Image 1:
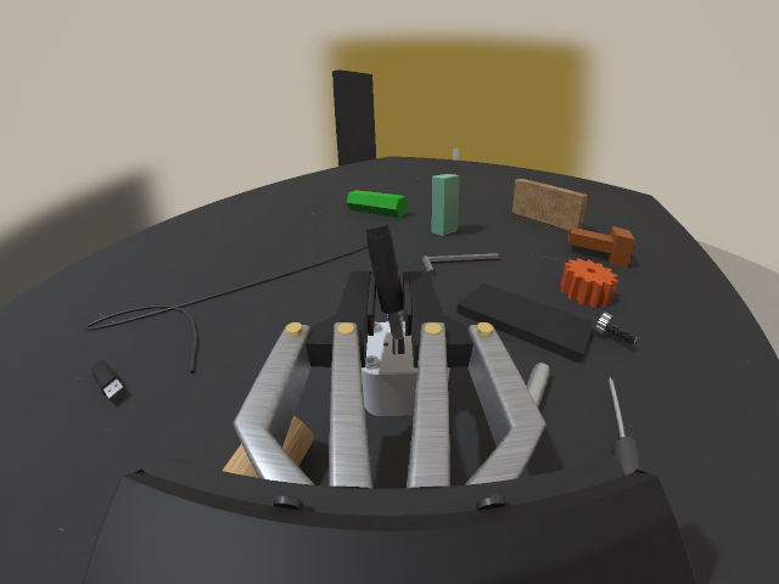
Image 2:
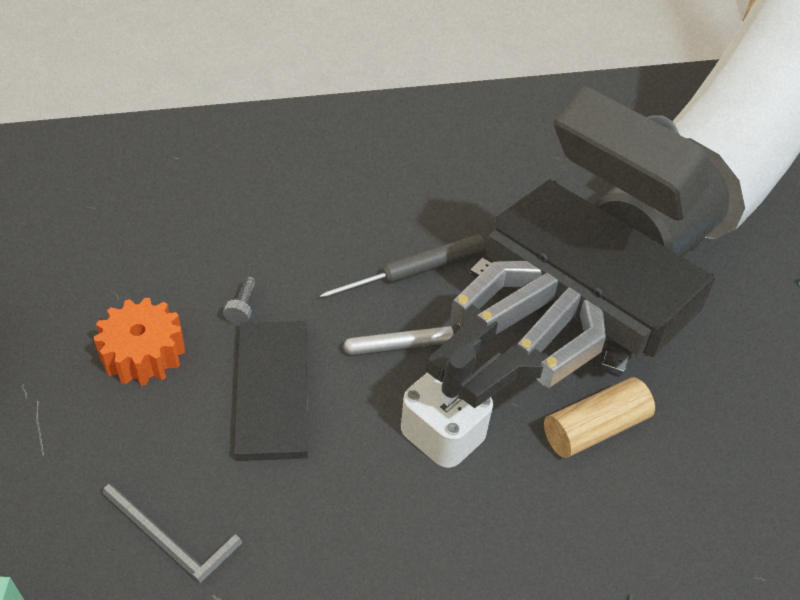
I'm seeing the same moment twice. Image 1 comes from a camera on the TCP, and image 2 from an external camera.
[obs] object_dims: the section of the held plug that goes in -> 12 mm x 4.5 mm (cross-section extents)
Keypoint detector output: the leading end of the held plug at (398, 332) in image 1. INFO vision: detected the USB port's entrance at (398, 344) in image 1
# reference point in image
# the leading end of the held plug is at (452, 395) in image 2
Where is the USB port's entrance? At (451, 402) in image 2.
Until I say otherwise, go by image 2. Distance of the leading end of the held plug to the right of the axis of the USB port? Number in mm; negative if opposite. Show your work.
Leading end at (452, 395), USB port at (451, 402)
Gap along the axis ≈ 6.3 mm
Pushed straight in, it lands at (451, 402)
Its miss has a component of 0.0 px to the left
Scale that way ≈ 2.08 px/mm
Offset = 0.0 / 2.08 = 0.0 mm
Answer: 0.0
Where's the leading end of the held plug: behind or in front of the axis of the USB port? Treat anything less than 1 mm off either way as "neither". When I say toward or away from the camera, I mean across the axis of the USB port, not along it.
neither
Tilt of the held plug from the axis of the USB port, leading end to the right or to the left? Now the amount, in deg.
left, 2 degrees
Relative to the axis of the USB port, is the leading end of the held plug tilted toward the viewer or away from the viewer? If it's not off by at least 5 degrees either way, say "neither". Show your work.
If it were straight, the held plug would be seen about 35° from end-on
It's seen about 23° from end-on
Its tail end leans 35 - 23 = 12° toward the viewer, so its leading end points away from the viewer
Answer: away
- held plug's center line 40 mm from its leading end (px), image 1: (379, 235)
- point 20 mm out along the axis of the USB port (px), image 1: (397, 303)
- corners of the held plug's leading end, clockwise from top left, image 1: (392, 326), (403, 324), (404, 338), (392, 340)
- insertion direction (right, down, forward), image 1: [0.04, 0.86, 0.51]
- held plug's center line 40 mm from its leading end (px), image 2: (461, 359)
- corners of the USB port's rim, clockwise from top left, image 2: (439, 406), (456, 392), (463, 398), (446, 413)
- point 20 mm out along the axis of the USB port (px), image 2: (455, 378)
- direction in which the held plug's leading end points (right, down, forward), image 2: [-0.05, 0.48, 0.88]
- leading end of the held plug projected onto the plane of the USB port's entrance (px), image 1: (398, 344)
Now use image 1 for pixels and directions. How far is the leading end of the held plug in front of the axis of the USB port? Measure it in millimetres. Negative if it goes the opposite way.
0.0
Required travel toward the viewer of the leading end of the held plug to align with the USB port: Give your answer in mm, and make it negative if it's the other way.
0.0
